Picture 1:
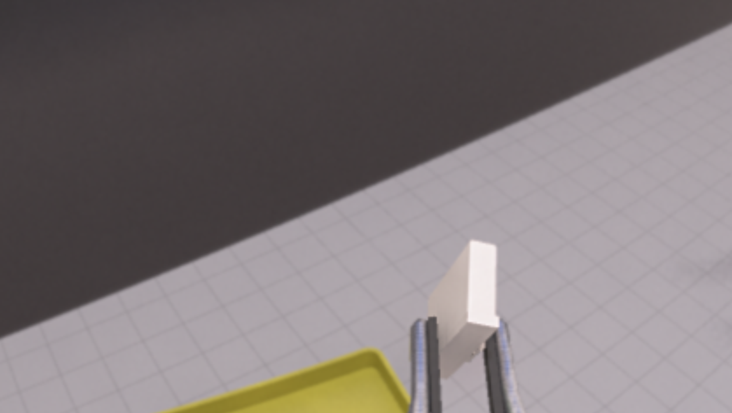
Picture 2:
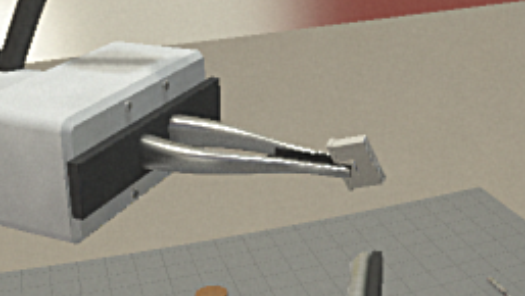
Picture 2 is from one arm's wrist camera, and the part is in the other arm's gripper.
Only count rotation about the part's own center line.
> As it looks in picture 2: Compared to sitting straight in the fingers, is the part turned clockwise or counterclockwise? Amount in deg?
17 deg counterclockwise
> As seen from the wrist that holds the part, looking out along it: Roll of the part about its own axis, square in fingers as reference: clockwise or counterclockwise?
Clockwise
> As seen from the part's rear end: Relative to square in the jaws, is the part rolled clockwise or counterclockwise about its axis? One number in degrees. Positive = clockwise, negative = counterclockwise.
17
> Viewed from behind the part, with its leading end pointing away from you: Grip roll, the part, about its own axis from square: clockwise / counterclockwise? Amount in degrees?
17 deg clockwise
